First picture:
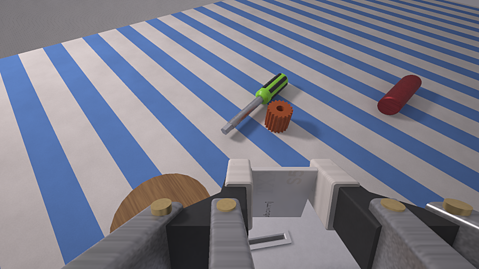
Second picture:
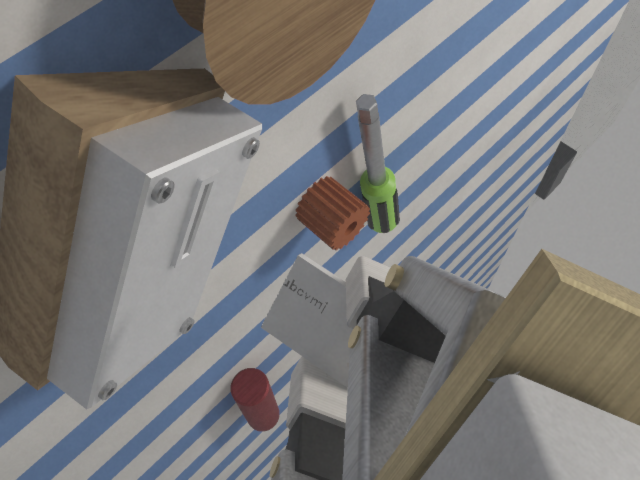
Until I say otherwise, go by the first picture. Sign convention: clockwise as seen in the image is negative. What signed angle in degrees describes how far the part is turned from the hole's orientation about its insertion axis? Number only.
-9.0

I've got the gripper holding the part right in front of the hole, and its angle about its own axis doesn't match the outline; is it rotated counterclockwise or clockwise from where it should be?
It's rotated 9.0° clockwise from where it should be.

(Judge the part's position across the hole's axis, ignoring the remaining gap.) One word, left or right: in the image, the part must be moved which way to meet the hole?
left

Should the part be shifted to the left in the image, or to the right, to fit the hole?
It should be shifted to the left.

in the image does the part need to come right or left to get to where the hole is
left

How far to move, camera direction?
1.2 mm away from the camera.

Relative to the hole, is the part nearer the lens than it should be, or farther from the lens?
Nearer

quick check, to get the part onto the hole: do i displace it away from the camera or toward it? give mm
away from the camera, 1.2 mm
